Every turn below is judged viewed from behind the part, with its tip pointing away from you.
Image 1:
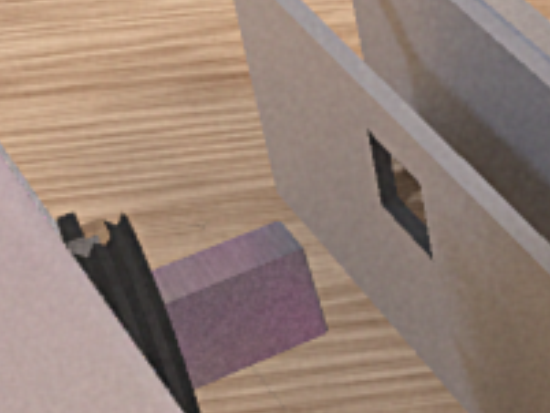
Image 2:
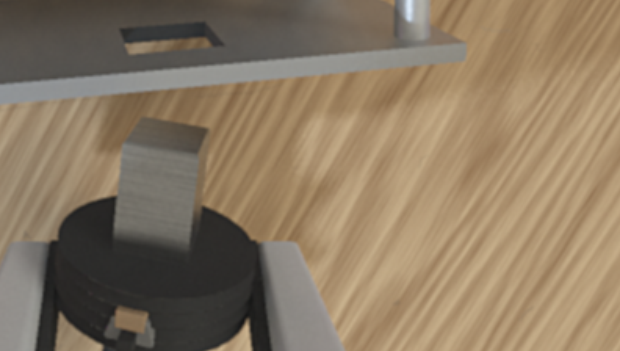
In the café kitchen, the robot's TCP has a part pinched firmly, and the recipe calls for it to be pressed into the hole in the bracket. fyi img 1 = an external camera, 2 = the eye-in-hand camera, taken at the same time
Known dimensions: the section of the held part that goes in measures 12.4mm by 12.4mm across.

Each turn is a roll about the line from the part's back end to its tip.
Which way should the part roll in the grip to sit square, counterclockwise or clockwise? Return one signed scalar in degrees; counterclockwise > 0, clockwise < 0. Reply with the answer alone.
-13
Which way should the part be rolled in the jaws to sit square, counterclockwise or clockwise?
clockwise
